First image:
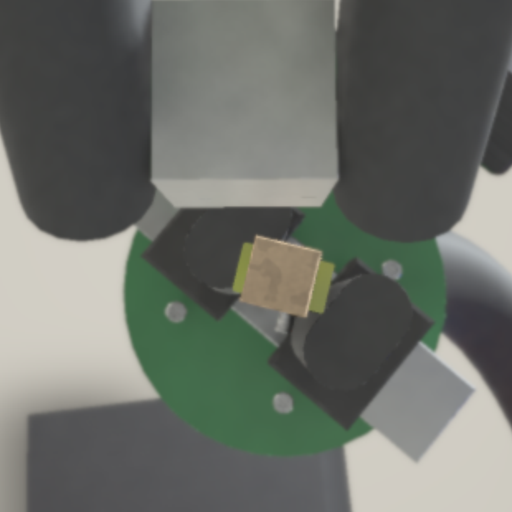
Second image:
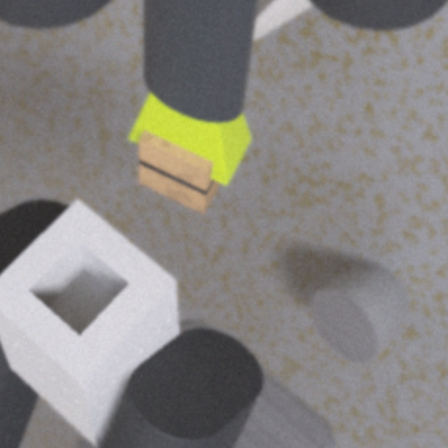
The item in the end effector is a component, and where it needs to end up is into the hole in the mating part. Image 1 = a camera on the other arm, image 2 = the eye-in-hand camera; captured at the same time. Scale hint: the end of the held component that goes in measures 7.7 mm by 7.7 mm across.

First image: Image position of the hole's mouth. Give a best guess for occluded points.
[247, 134]
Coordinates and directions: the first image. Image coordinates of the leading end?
[280, 276]
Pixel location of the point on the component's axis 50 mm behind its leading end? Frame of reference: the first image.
[293, 282]
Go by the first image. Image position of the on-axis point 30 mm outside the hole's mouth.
[250, 170]
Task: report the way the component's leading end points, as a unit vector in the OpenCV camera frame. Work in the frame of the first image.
[-0.07, -0.11, -0.99]
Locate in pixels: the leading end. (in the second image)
[188, 170]
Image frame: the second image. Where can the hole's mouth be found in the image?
[79, 287]
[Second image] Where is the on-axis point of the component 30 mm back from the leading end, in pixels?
[197, 22]
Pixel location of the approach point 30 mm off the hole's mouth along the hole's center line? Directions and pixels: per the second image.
[49, 157]
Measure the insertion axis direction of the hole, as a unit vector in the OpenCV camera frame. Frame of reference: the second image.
[0.01, 0.60, 0.80]
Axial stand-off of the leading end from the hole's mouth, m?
0.011 m
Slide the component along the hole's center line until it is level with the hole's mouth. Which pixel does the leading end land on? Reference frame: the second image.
[189, 214]
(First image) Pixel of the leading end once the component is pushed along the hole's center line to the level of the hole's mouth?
[282, 273]
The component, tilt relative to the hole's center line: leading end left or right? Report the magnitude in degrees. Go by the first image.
left, 4°
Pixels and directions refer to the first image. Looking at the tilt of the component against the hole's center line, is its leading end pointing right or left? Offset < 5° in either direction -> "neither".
neither
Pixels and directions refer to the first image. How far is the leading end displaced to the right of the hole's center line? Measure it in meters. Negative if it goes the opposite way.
0.004
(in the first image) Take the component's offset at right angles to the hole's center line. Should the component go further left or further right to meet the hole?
left
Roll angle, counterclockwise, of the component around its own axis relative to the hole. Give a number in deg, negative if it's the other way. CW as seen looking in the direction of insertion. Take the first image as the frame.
14
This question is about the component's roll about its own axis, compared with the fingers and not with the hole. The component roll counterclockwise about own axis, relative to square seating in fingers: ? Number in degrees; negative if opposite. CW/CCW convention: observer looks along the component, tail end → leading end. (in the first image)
-26
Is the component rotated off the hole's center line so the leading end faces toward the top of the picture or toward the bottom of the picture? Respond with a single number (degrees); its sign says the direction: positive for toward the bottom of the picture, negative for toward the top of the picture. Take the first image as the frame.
0
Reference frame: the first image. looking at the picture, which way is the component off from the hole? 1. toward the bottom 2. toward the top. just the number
1
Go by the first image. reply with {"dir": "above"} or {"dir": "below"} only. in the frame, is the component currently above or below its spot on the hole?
{"dir": "below"}
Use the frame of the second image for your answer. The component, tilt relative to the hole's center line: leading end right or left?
left
